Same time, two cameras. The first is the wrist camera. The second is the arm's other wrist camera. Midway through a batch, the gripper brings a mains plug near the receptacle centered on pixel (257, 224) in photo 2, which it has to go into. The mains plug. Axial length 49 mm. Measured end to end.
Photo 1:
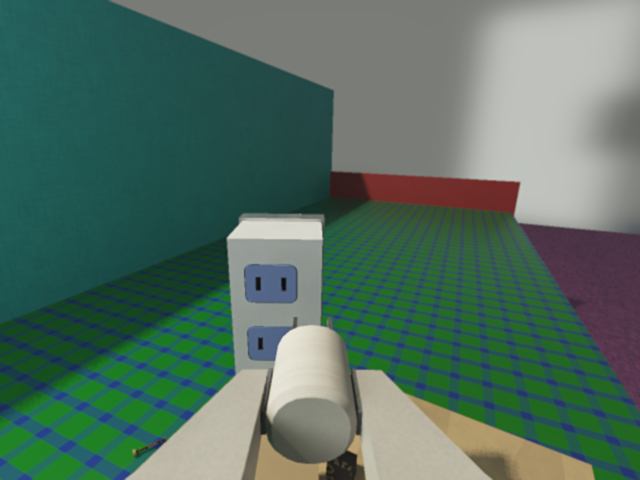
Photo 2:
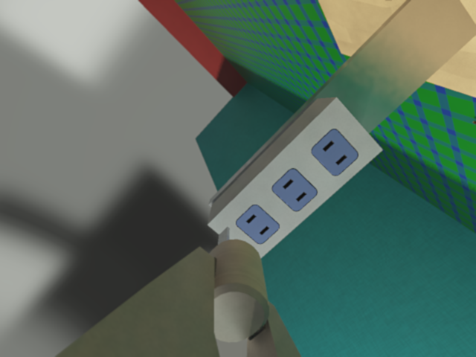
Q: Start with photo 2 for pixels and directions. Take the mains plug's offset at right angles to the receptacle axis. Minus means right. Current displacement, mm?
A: 15 mm
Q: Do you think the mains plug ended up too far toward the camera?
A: Yes
